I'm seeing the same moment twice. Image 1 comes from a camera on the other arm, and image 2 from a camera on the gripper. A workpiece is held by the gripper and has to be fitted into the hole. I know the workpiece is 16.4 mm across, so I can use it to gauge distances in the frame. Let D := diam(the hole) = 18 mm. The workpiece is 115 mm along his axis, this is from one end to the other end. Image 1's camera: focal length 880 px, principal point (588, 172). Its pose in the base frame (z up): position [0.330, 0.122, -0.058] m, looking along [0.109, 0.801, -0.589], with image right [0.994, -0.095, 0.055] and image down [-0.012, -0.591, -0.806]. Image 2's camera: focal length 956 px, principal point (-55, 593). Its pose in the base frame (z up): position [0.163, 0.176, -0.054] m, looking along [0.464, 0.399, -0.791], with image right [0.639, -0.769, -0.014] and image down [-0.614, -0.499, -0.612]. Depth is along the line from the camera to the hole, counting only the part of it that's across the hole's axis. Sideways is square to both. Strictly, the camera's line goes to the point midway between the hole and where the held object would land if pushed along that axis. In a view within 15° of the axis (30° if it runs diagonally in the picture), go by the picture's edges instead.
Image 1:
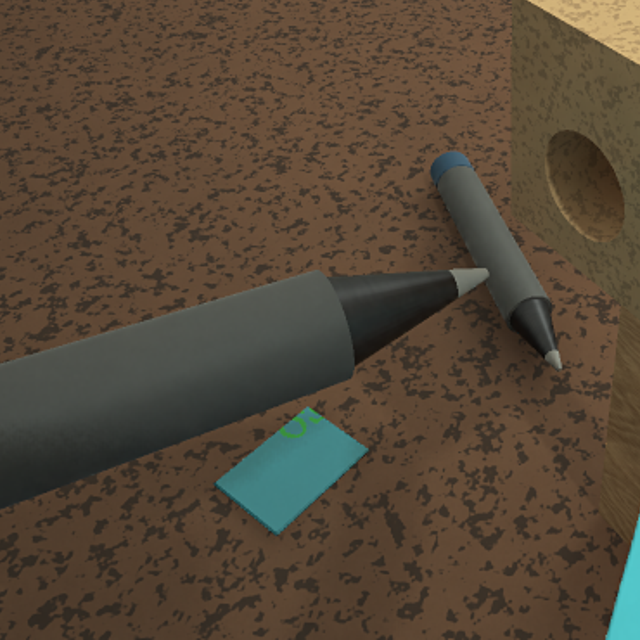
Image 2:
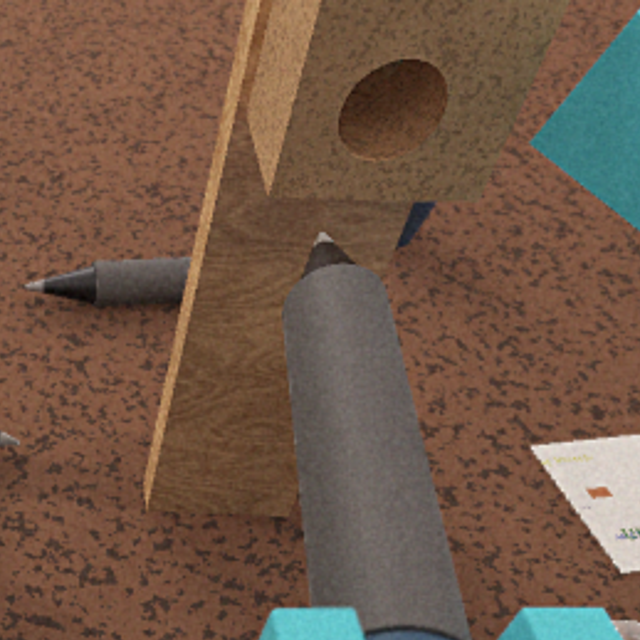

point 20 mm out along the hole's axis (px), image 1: (472, 240)
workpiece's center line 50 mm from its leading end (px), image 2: (348, 395)
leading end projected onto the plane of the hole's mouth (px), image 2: (311, 203)
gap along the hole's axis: 11.3 mm
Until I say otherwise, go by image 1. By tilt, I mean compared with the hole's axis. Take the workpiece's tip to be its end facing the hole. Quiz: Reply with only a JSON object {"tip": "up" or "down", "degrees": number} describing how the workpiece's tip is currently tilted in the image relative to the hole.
{"tip": "down", "degrees": 8.1}
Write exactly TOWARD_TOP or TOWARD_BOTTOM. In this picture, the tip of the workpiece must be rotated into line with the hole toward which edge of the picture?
TOWARD_TOP
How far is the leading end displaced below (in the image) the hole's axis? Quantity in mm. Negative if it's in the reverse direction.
5.1
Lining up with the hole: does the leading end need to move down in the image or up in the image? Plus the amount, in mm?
up, 5.1 mm
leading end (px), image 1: (486, 272)
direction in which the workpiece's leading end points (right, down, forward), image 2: [0.18, -0.73, 0.66]
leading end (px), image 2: (321, 236)
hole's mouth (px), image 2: (392, 112)
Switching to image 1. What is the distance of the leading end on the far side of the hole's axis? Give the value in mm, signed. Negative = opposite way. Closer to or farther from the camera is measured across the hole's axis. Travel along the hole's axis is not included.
19.0
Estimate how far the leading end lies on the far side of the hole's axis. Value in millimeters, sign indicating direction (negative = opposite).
19.0
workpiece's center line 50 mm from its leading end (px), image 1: (147, 386)
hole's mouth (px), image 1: (583, 187)
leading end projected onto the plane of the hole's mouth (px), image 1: (541, 244)
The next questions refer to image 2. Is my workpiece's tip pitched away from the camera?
Yes.
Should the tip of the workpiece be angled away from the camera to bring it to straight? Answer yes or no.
no
